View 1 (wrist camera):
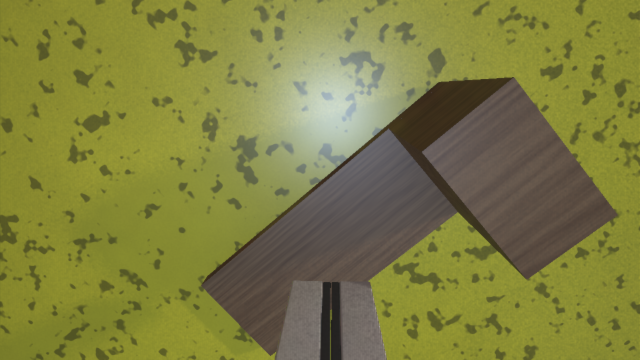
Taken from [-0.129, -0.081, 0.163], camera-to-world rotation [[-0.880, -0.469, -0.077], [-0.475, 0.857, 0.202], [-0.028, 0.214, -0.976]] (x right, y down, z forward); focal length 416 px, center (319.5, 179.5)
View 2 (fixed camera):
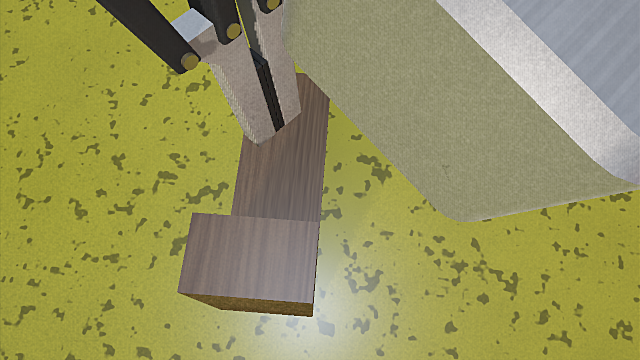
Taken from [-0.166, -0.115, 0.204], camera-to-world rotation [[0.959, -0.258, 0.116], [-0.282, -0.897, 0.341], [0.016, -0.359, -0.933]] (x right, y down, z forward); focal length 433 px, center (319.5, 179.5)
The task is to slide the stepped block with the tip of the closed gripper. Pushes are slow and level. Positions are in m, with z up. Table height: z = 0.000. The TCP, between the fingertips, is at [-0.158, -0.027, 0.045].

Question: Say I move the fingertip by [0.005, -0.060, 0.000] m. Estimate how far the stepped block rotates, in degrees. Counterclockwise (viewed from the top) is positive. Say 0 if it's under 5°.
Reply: -14
